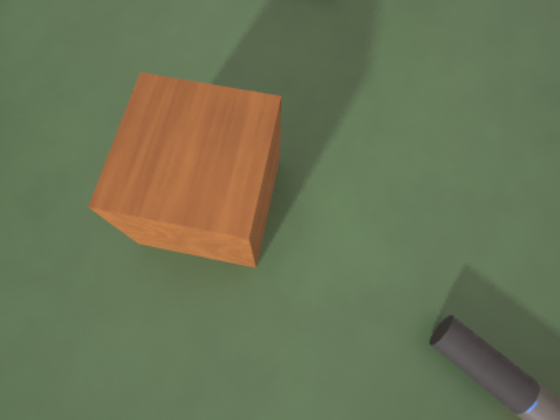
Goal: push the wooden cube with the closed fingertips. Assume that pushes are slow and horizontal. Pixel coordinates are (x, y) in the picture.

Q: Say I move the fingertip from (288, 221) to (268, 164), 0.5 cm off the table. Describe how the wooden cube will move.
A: It slides, and turns counterclockwise by about 20° (seen from above).

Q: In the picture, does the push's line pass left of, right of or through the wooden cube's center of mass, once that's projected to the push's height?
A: Right of it
